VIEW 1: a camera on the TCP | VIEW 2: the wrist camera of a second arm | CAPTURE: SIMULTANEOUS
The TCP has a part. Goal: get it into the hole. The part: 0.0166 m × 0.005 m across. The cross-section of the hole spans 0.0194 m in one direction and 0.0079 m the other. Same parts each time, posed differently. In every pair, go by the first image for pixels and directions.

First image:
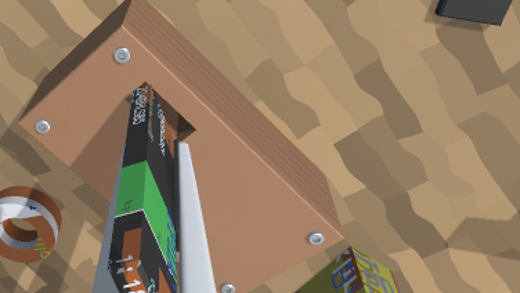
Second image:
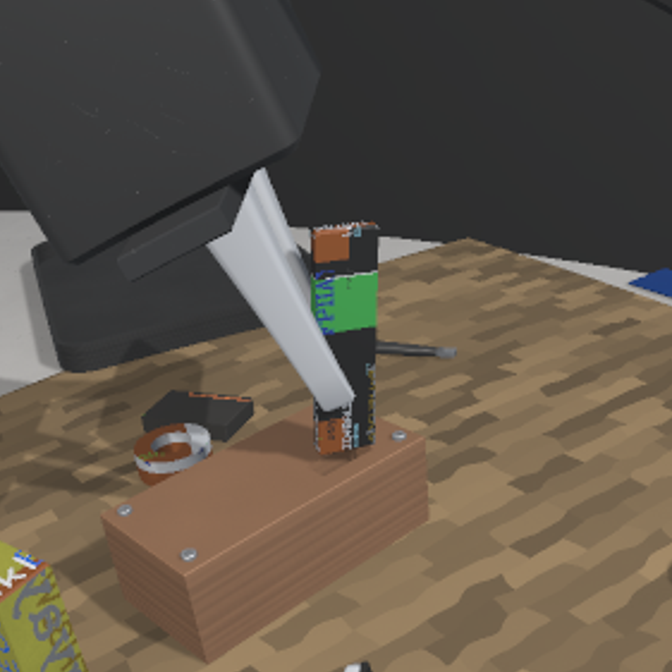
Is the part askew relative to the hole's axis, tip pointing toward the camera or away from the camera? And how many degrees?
away, 4.8 degrees

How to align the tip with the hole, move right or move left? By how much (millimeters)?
right, 1.9 mm

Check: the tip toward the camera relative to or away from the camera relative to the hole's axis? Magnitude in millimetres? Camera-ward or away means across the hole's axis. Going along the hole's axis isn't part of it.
toward, 1.4 mm

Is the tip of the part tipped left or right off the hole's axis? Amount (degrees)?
left, 3.2 degrees

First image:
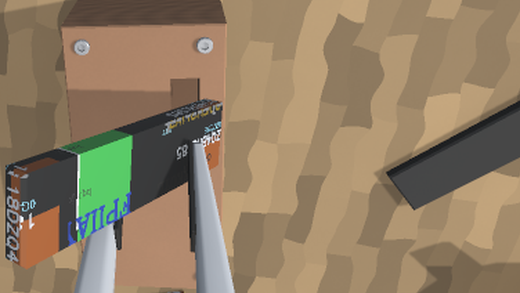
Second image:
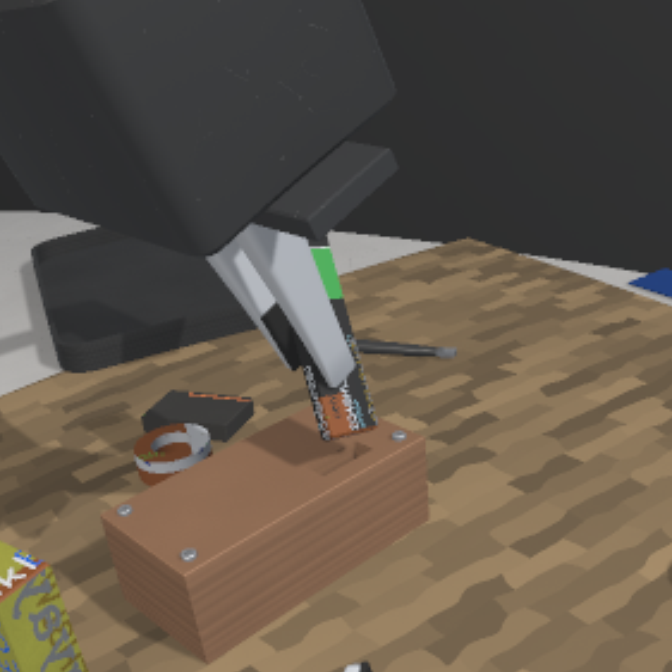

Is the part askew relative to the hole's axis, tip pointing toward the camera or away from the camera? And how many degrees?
away, 16.1 degrees

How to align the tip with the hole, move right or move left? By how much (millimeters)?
left, 6.8 mm

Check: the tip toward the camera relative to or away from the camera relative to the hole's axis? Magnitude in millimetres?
away, 1.1 mm

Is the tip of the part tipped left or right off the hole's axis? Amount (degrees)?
right, 30.6 degrees

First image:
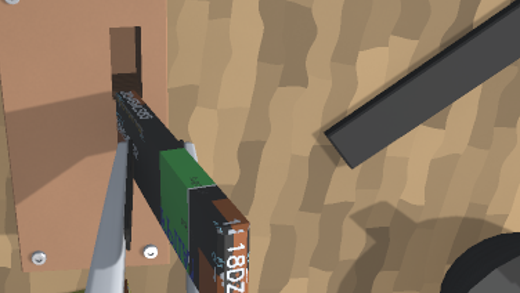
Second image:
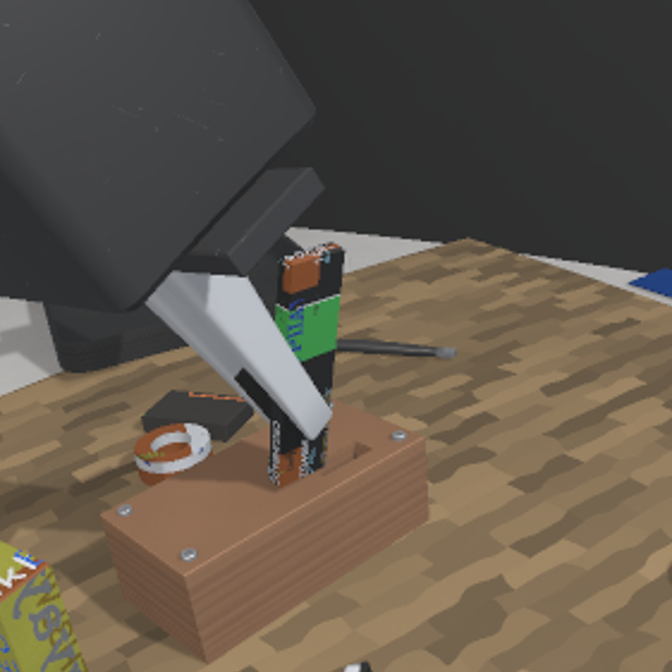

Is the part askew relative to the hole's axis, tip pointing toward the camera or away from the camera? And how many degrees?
away, 1.5 degrees

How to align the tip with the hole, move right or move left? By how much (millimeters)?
right, 2.8 mm

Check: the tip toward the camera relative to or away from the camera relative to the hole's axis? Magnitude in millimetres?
away, 15.0 mm

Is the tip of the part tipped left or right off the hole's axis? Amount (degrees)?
left, 10.7 degrees
